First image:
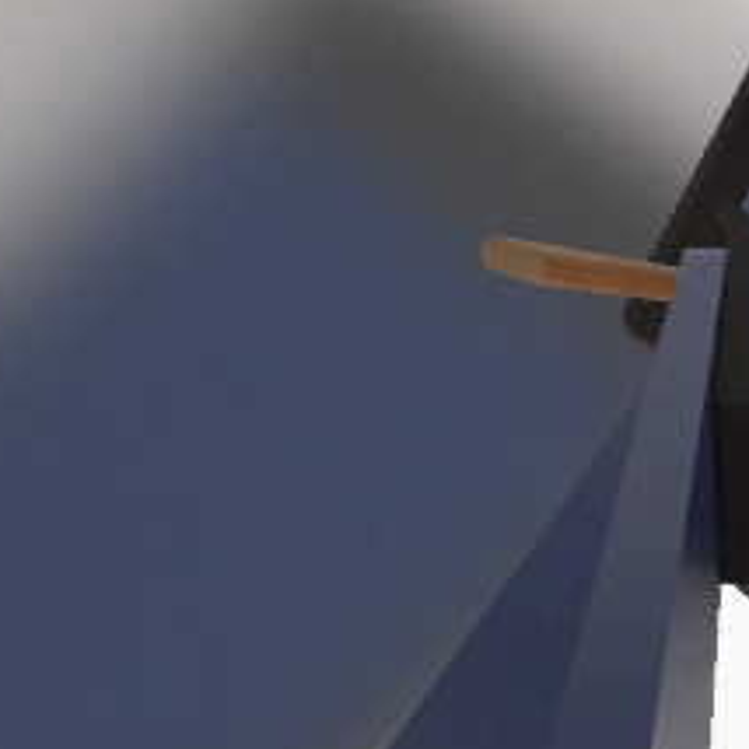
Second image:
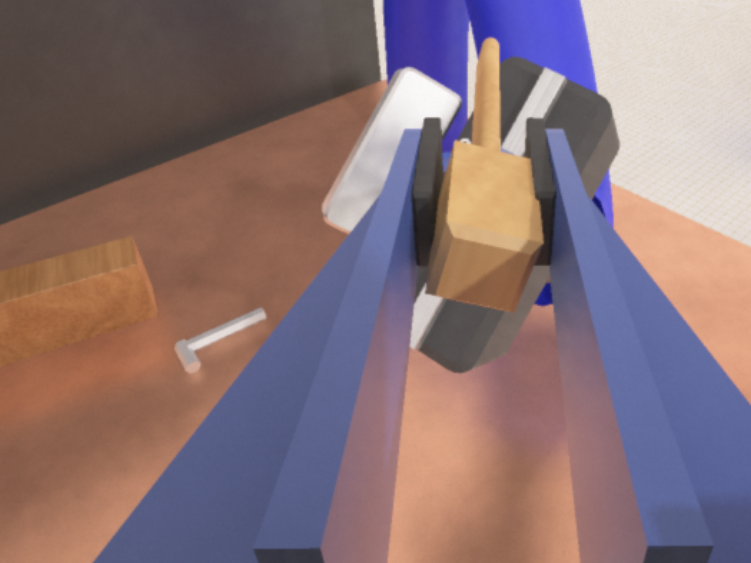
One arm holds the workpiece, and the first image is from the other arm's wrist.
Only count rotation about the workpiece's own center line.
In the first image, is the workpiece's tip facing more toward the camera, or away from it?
toward
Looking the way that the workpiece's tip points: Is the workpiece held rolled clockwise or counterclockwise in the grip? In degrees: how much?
15° clockwise
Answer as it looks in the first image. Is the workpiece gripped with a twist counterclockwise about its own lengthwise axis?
yes
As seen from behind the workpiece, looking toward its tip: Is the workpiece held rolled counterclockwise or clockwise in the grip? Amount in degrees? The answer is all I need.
15° clockwise
